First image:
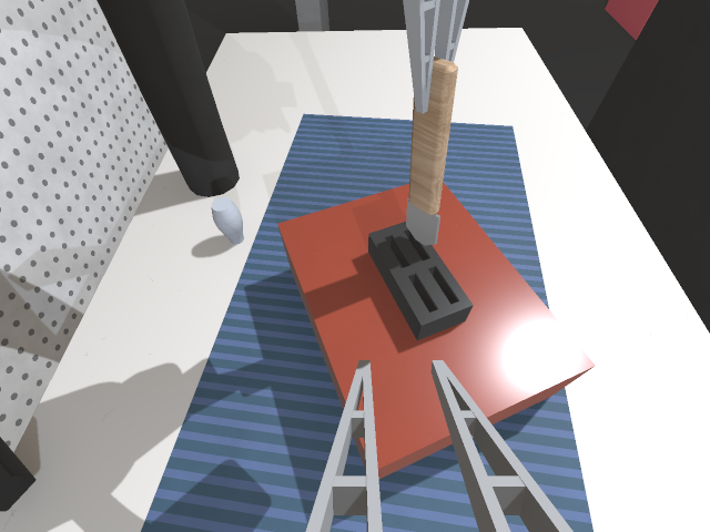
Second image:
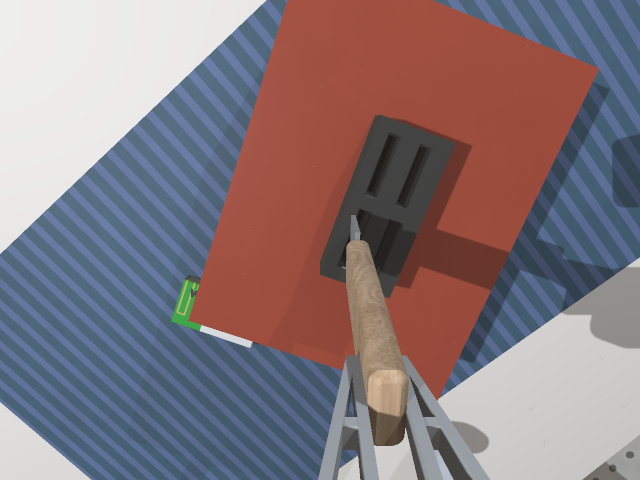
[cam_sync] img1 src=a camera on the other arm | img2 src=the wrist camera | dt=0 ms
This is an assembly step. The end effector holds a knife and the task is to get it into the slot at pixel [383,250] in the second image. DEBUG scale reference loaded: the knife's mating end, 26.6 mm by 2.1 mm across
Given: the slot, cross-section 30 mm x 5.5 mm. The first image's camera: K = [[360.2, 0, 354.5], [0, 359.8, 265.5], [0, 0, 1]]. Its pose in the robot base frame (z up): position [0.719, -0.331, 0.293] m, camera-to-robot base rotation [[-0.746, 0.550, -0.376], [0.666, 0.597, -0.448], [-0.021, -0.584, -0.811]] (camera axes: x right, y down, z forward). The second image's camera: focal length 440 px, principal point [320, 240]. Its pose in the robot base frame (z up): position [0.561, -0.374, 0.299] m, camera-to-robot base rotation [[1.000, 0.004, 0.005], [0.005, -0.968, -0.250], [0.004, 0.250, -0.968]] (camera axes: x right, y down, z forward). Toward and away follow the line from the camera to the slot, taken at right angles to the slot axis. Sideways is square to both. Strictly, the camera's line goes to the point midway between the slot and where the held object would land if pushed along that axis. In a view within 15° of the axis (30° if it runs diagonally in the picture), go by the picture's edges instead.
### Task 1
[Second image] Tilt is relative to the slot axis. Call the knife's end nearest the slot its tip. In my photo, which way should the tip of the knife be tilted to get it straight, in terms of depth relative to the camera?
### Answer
Away from the camera

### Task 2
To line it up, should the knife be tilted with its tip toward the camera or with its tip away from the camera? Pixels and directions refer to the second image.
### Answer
Tilt it 5° with its tip away from the camera.

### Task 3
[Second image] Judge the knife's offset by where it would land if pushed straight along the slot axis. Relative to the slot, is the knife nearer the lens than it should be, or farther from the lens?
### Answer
Nearer

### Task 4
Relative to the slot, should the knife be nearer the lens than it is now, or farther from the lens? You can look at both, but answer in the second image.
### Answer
Farther

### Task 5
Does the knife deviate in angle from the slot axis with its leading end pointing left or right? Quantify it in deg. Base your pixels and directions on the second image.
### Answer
right, 2°

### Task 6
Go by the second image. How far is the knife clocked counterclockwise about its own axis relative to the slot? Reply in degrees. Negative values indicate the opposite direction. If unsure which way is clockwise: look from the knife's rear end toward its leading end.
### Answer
20

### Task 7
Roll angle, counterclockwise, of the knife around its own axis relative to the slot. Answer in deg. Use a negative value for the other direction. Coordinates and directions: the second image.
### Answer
20
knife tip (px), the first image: [420, 242]
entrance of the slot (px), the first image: [396, 250]
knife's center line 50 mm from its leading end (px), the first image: [425, 186]
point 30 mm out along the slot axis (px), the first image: [400, 221]
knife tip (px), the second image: [351, 236]
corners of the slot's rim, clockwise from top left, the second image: [390, 220], [400, 223], [377, 278], [367, 275]
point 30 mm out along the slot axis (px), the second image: [394, 269]
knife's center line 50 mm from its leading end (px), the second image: [360, 280]
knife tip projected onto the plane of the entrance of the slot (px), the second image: [351, 235]
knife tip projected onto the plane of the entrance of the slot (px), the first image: [419, 244]
